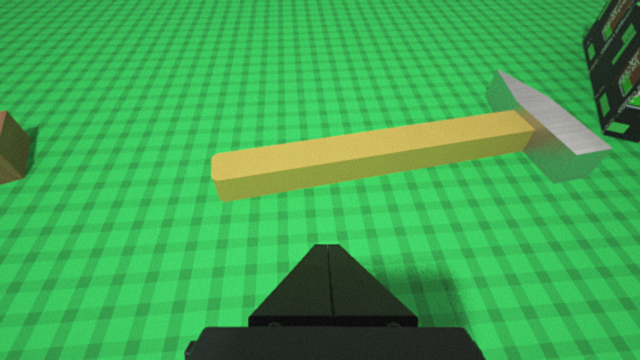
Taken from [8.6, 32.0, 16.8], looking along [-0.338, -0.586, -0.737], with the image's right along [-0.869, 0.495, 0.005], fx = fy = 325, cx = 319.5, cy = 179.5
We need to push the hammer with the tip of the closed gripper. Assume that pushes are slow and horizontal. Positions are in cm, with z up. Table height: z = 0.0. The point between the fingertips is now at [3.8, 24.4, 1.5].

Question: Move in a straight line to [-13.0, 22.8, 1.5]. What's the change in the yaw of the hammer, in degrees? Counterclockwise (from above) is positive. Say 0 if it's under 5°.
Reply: -8

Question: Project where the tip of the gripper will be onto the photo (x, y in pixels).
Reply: [511, 135]

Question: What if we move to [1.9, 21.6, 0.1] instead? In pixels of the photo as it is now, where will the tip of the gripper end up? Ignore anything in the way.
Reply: [329, 214]

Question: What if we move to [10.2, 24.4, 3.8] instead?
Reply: [194, 289]

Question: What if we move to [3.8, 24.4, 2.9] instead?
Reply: [327, 236]

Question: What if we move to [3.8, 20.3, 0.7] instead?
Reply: [293, 206]

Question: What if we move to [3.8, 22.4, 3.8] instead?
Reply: [307, 197]
